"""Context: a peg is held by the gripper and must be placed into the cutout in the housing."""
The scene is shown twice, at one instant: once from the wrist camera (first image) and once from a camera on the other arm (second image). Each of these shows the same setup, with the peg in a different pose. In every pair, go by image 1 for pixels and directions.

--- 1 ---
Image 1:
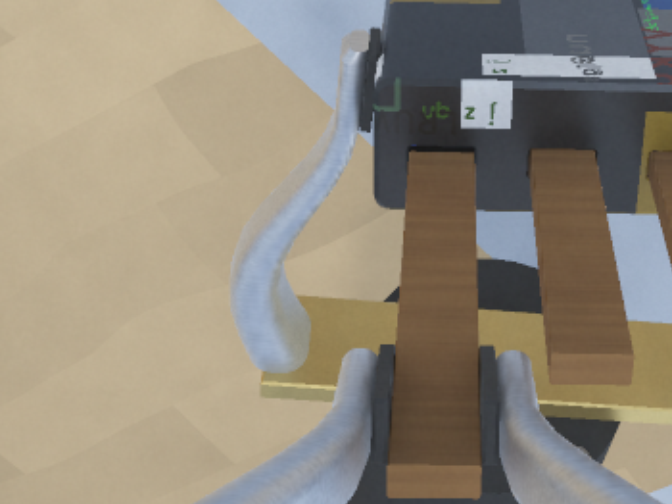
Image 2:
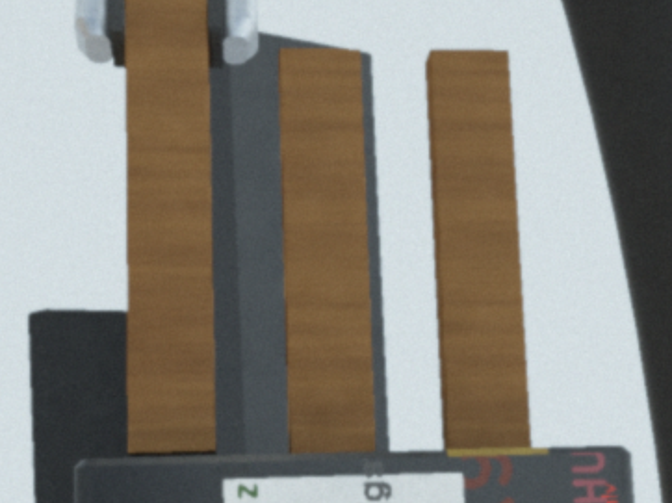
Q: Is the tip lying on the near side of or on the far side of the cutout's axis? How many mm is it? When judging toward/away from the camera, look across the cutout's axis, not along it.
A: 0 mm

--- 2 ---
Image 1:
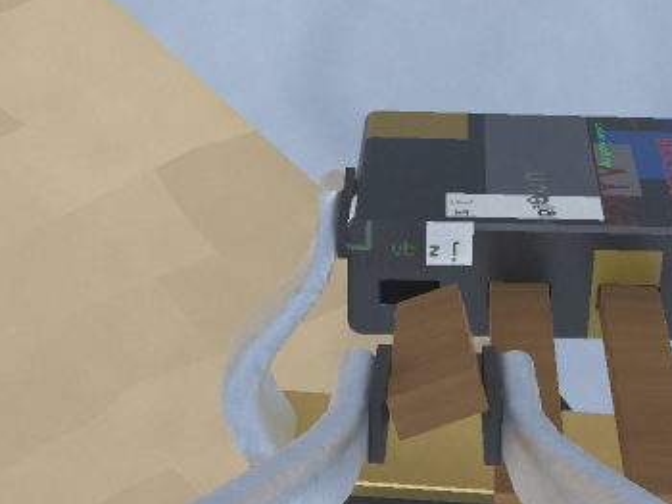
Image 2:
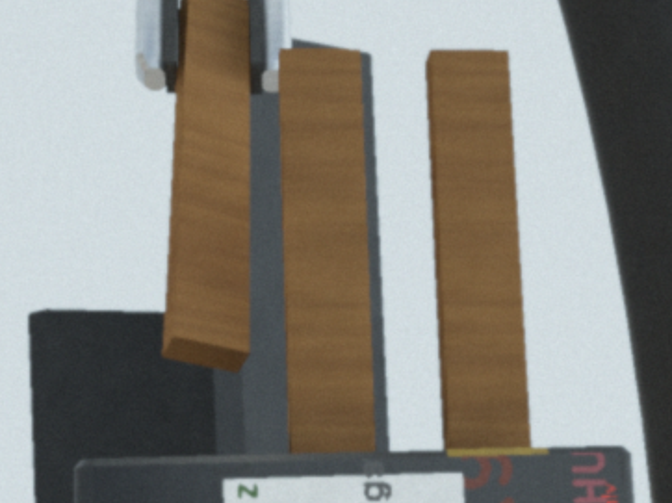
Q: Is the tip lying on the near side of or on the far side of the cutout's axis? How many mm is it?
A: Near side, 7 mm

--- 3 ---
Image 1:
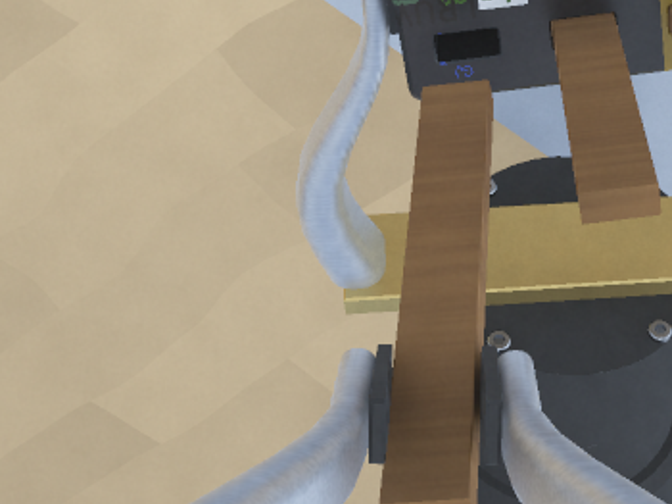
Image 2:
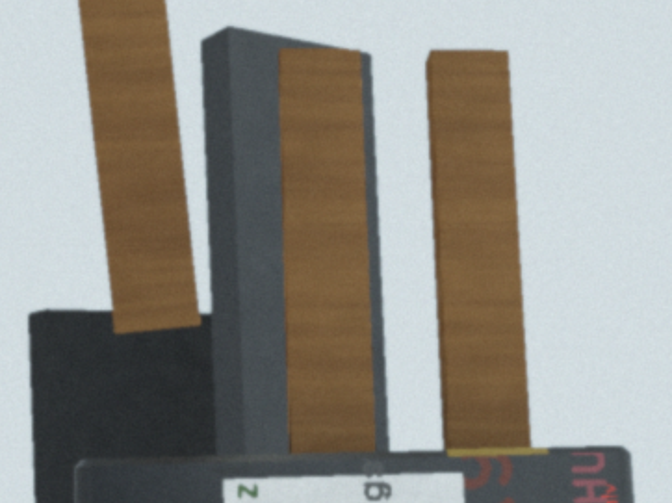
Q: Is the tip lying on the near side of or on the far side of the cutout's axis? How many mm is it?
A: 0 mm

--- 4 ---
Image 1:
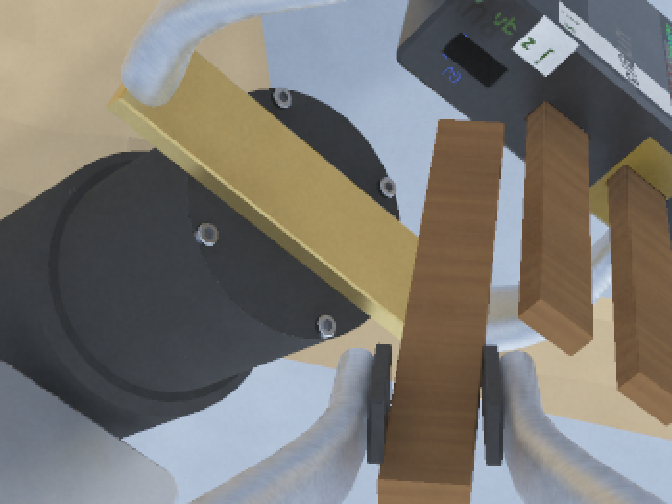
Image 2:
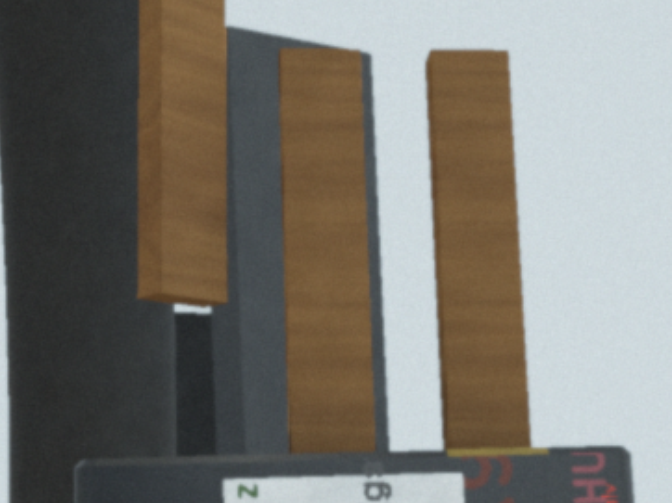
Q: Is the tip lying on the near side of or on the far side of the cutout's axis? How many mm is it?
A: Far side, 1 mm

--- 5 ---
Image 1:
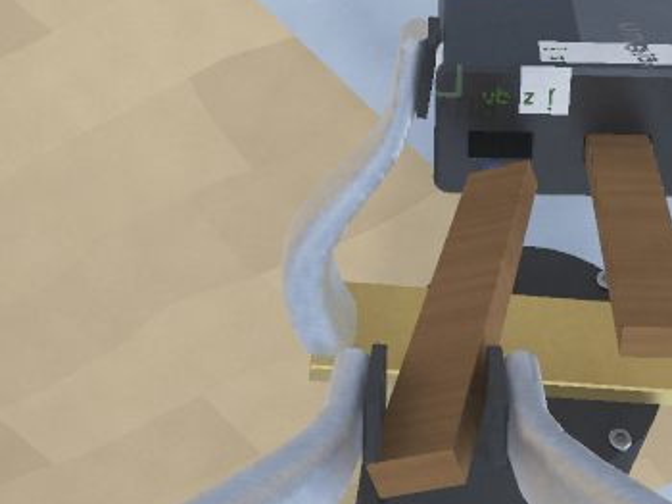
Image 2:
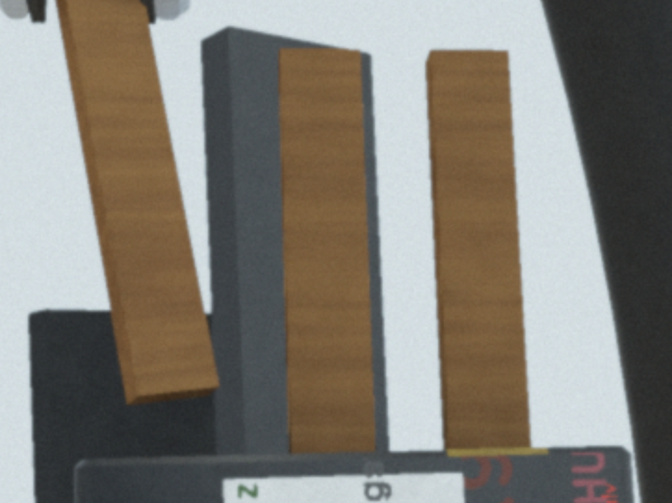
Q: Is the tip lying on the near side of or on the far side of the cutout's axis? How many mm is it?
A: Far side, 2 mm

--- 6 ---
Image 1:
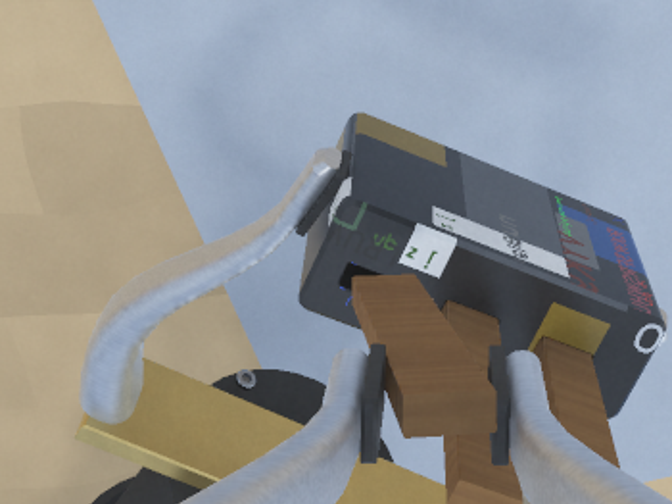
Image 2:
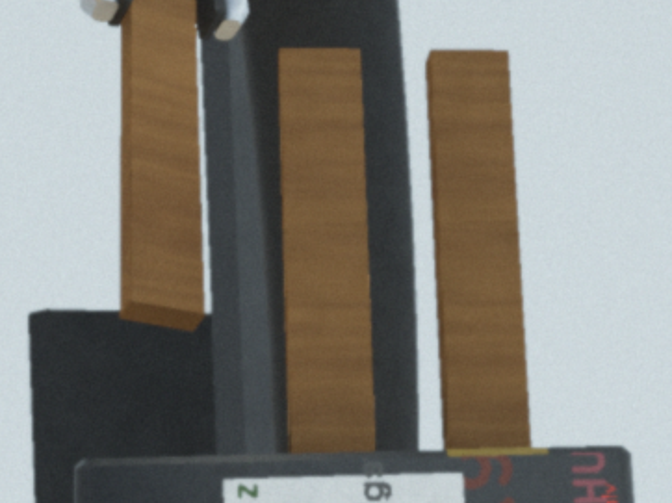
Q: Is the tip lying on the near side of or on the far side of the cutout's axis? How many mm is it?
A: Near side, 10 mm
